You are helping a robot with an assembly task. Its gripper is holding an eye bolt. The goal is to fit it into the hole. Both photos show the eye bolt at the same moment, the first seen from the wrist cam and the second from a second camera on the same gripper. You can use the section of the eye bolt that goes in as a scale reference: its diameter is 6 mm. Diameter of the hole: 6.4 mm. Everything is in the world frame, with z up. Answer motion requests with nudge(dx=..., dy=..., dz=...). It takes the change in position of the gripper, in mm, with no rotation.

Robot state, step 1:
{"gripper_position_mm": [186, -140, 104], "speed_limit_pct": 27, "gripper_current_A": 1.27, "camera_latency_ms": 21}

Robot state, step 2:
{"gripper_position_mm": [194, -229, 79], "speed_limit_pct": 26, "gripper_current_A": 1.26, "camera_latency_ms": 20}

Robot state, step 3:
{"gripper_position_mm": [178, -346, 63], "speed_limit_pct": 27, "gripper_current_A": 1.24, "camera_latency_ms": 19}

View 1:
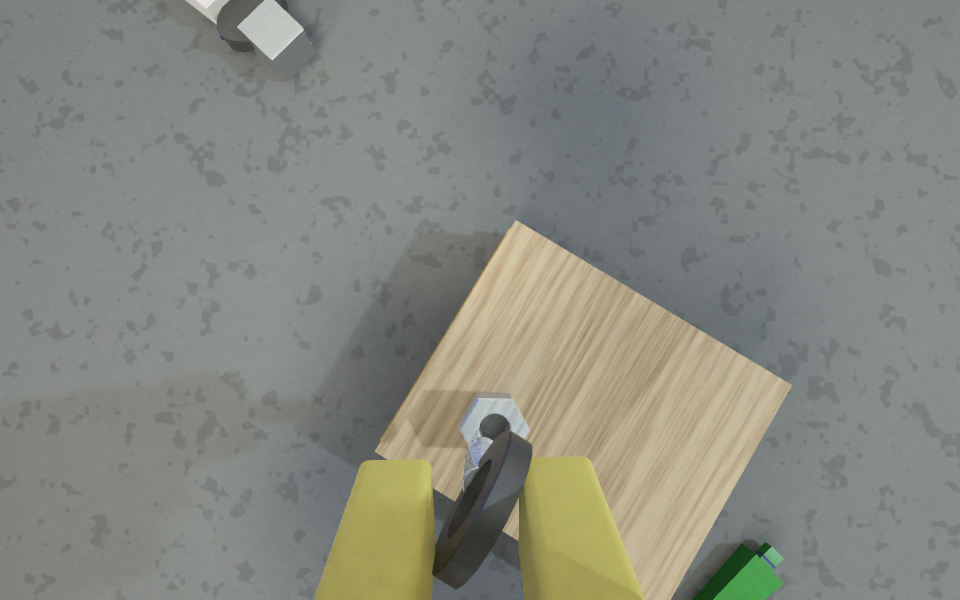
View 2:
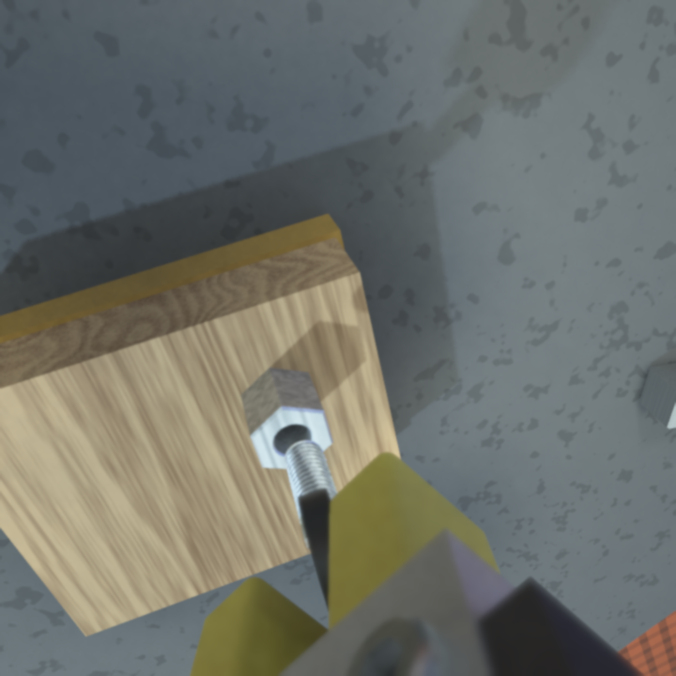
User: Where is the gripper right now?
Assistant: [178, -346, 63]
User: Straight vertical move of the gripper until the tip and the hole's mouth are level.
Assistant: nudge(dx=0, dy=0, dz=-8)
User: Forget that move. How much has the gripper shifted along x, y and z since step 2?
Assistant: [-16, -117, -16]
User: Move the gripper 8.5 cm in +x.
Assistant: nudge(dx=85, dy=0, dz=0)
